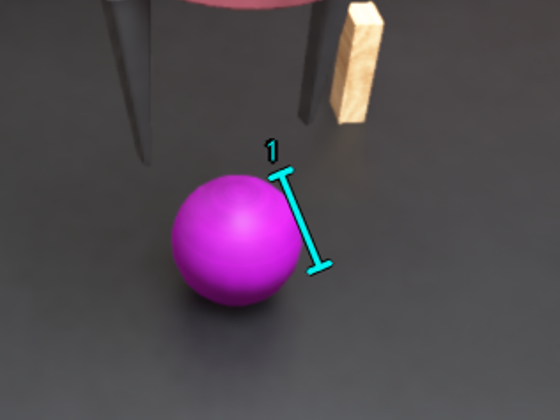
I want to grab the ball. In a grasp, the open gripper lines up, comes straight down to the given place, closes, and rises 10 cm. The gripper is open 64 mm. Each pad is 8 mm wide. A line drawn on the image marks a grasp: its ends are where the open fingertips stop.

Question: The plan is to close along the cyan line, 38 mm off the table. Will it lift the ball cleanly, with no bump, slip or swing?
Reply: No
